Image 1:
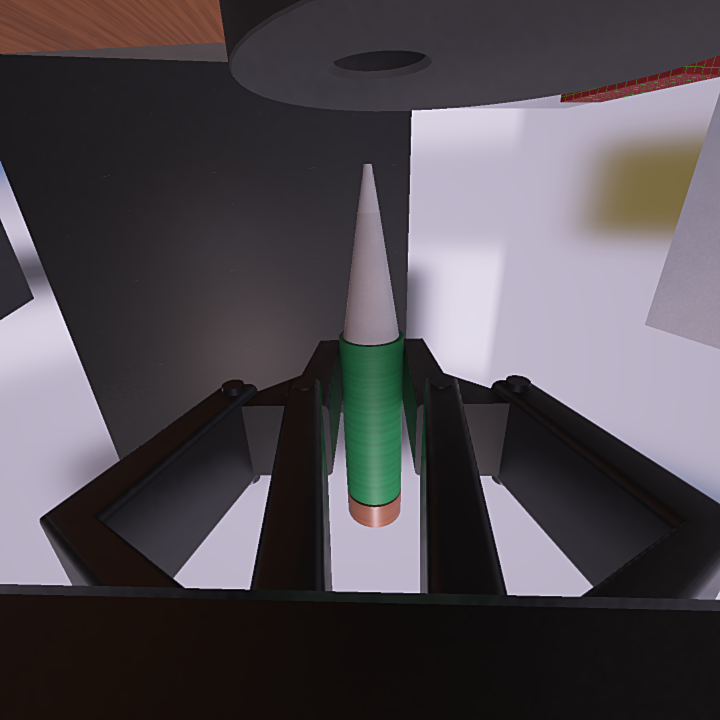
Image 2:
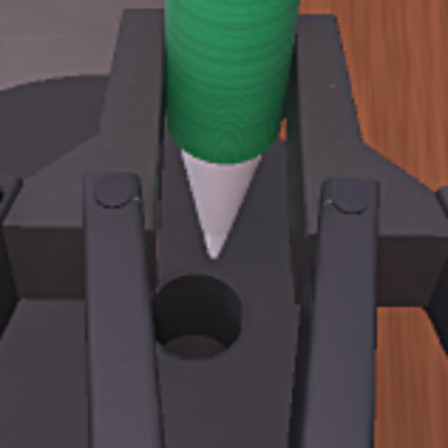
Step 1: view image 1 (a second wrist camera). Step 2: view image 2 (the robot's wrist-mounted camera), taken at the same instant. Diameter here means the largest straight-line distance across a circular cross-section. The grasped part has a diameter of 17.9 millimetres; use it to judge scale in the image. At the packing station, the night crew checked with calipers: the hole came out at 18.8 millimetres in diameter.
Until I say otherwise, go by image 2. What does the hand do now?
Tilt the grasped part's back end 3 degrees farther from the camera, pivoting on its leading end. Move the grasped part 3 mm left and 3 mm closer to the camera. Then push it straight in.
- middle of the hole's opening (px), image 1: x=379, y=66
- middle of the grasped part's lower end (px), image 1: x=367, y=164
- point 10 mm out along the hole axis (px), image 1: x=379, y=123
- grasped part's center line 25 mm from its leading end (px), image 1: x=369, y=272
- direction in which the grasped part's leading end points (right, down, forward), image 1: [-0.04, -0.92, -0.39]
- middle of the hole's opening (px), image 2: x=196, y=312
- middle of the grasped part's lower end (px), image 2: x=214, y=253
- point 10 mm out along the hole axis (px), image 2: x=197, y=286
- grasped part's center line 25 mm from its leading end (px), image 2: x=219, y=178
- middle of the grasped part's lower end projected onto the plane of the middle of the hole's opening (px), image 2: x=210, y=301
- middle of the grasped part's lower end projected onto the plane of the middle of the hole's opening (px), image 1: x=365, y=70
